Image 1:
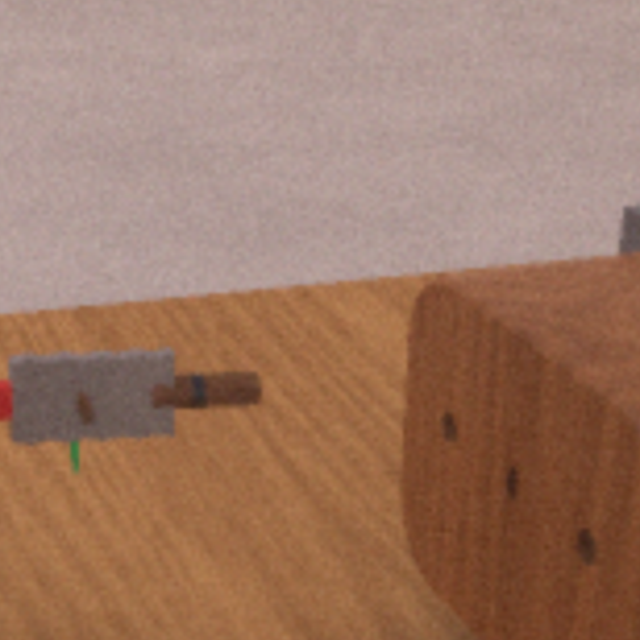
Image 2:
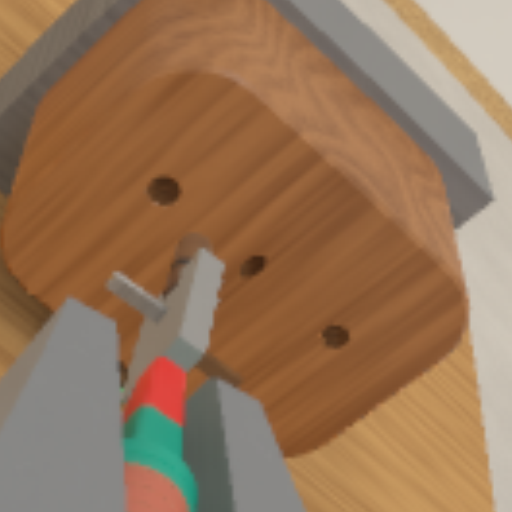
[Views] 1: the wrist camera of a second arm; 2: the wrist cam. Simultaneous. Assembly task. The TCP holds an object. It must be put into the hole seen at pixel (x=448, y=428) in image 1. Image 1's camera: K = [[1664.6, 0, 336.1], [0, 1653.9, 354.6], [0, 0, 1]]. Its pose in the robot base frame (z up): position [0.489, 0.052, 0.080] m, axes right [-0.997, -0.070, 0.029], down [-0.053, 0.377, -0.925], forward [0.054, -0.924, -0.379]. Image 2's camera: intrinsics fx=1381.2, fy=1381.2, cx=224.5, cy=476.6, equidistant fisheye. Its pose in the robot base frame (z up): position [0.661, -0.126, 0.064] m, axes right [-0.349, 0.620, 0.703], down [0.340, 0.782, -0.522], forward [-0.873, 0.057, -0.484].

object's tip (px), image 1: (256, 388)
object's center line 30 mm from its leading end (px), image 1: (16, 399)
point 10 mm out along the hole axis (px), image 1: (381, 439)
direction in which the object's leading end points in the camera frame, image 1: [0.96, -0.04, 0.28]
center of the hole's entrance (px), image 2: (163, 191)
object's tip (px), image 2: (195, 248)
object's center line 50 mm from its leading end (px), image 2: (134, 487)
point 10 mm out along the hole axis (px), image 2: (159, 228)
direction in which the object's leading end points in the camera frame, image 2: [0.09, -0.56, 0.82]
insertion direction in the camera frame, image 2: [0.02, -0.66, 0.75]
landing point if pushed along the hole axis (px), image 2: (203, 143)
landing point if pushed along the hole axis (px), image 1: (447, 360)

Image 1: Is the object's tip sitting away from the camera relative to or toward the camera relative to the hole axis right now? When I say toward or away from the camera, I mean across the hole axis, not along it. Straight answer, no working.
toward

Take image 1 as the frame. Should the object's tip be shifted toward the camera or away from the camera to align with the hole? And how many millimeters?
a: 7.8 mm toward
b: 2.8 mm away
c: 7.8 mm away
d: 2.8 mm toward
b

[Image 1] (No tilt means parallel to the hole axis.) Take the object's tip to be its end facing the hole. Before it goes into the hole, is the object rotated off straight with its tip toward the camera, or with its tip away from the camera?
It's rotated with its tip toward the camera.

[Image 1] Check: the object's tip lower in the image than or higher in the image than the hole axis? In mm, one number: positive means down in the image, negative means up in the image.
-9.0

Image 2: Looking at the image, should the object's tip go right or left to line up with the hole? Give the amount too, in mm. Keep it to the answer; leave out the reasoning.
left, 4.7 mm

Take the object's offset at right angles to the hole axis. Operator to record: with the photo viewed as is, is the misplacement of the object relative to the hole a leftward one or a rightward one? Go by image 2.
Rightward
